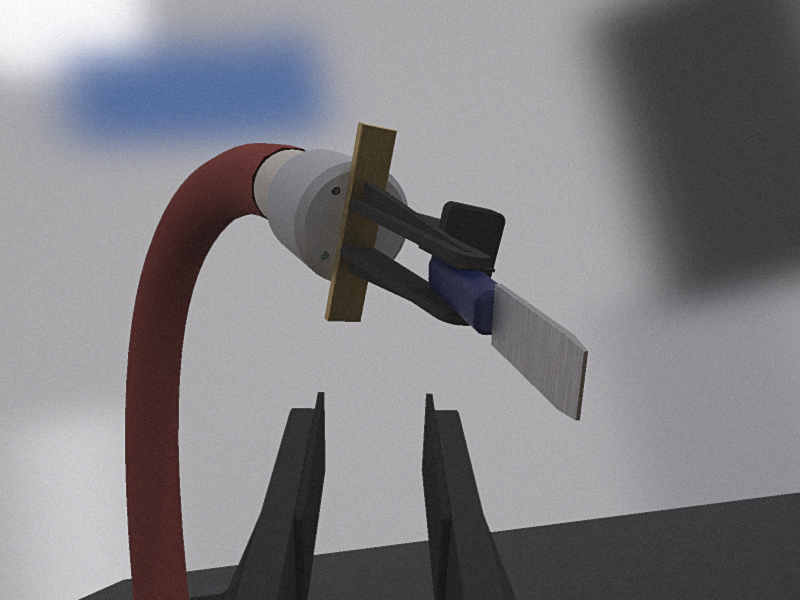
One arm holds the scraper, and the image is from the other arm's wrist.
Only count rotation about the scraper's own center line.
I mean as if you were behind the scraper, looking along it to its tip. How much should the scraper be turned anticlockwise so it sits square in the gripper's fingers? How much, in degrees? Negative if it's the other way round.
11
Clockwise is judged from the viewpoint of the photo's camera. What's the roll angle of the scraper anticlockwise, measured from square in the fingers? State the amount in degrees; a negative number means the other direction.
11
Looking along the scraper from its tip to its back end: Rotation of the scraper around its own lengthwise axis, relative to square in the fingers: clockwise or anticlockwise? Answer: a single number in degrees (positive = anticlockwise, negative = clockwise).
11
